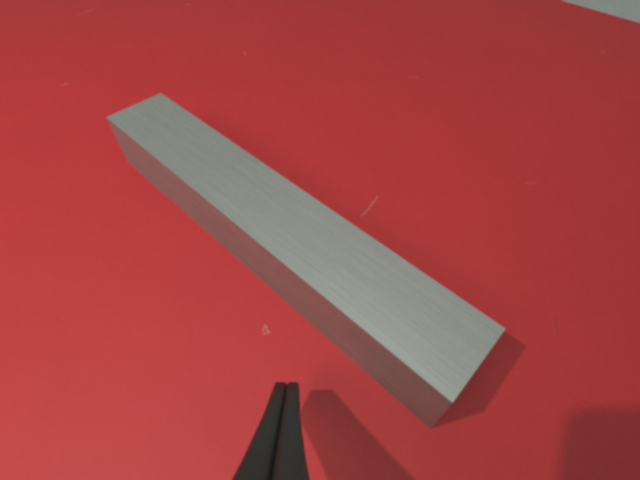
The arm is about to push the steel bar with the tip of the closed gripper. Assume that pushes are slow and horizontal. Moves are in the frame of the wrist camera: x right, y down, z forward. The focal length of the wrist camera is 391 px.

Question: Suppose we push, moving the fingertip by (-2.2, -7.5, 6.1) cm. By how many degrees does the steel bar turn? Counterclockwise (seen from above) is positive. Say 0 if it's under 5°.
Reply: 0
